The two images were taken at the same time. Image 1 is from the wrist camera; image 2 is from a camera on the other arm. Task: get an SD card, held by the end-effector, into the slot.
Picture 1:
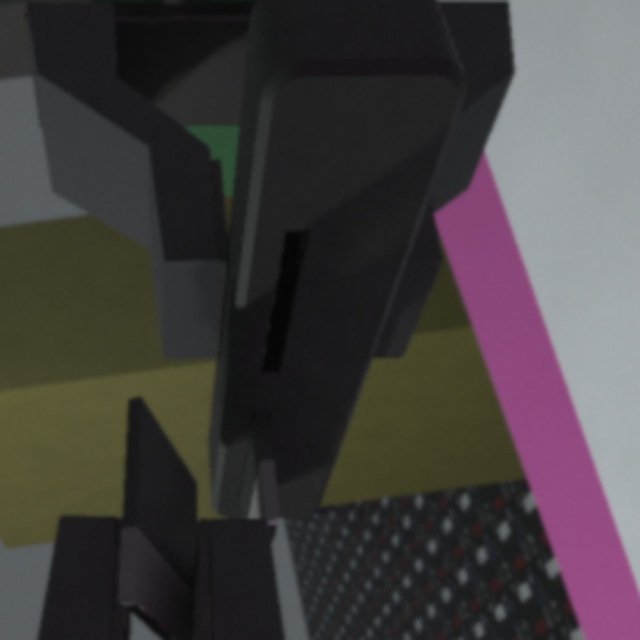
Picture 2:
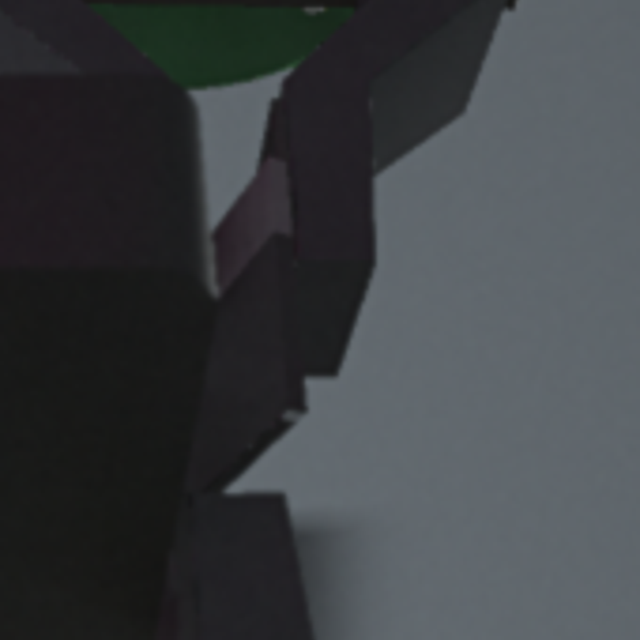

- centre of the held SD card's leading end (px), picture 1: (165, 442)
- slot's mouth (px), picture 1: (282, 310)
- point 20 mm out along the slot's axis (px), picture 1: (298, 431)
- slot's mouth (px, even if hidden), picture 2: (89, 367)
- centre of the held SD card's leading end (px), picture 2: (233, 474)
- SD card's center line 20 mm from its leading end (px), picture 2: (224, 316)
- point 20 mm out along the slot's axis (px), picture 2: (83, 184)
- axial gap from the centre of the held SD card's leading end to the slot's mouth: 3.9 mm
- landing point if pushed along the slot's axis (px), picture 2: (236, 507)
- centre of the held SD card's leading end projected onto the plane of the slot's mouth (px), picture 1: (164, 423)

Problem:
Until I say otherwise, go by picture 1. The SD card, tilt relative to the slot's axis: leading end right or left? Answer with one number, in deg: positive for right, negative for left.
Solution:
2.0

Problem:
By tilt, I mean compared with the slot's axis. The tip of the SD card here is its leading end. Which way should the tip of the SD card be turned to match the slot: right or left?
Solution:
Left

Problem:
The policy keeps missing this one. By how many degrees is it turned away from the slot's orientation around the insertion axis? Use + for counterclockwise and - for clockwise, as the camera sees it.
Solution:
22.2°

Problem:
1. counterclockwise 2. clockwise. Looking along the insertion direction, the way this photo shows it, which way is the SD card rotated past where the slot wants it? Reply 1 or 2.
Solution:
1

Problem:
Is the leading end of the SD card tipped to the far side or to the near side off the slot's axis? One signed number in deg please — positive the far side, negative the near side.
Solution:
-0.5

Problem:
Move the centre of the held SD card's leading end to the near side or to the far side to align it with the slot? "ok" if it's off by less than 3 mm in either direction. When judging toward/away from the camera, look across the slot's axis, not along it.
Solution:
near side

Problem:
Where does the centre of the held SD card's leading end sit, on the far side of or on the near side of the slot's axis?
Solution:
far side

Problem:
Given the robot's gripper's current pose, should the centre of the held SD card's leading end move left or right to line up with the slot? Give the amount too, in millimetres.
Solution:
18.0 mm right

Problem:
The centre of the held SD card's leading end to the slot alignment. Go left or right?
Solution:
right

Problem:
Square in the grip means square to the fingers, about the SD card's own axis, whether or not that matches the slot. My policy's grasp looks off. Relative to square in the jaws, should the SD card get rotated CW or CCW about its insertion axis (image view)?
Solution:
CW

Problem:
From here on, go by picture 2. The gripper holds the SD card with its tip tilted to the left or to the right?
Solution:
The tip is tilted to the left.

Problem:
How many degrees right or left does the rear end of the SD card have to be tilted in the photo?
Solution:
1.8° left.

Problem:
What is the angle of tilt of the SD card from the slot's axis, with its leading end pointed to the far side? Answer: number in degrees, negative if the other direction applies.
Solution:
-1.0

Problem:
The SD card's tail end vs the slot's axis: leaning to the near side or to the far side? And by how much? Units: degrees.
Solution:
1.0° to the far side

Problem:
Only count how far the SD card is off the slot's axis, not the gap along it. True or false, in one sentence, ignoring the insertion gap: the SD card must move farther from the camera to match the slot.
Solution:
False, it must not move farther from the camera.

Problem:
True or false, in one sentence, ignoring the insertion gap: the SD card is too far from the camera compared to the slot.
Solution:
True, it is too far from the camera.
